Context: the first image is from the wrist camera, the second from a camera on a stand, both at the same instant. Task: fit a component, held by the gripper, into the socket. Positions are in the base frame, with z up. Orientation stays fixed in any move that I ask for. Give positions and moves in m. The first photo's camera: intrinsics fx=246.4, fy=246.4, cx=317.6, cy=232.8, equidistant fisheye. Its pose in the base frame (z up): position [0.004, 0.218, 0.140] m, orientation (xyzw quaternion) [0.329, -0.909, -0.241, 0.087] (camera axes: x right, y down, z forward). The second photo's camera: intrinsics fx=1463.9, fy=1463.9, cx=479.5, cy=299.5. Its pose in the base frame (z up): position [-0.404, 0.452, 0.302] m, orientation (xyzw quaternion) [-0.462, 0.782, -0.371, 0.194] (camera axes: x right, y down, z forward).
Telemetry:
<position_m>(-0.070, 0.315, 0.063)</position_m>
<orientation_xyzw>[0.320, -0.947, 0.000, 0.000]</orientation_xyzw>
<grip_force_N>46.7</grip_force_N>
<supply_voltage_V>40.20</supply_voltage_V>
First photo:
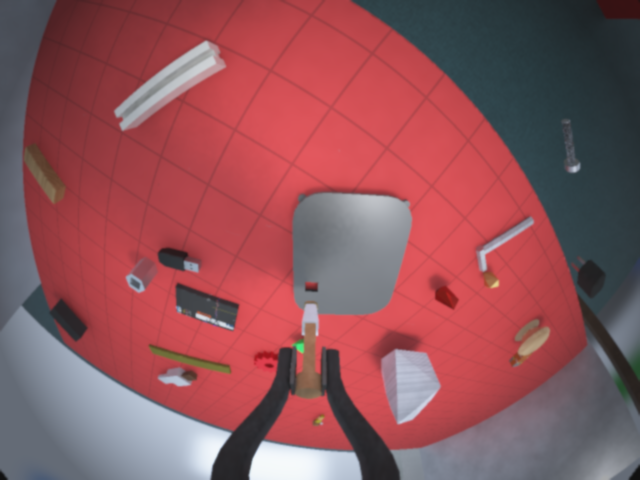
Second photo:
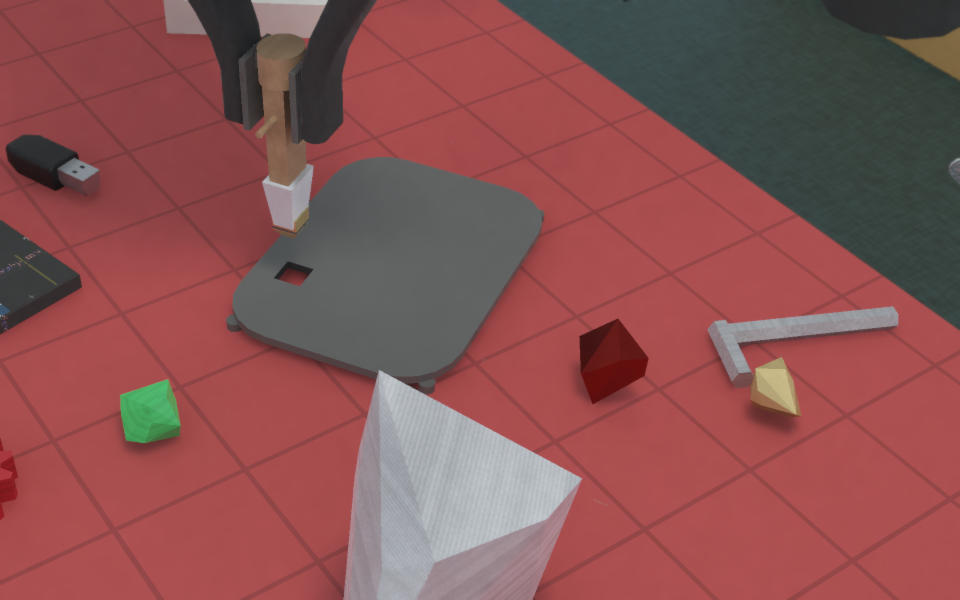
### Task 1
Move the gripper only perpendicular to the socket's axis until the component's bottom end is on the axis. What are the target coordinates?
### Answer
(-0.070, 0.315, 0.063)
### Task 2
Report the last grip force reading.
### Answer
46.7 N
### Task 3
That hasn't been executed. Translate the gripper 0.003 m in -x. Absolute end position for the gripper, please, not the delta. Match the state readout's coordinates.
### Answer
(-0.073, 0.315, 0.063)
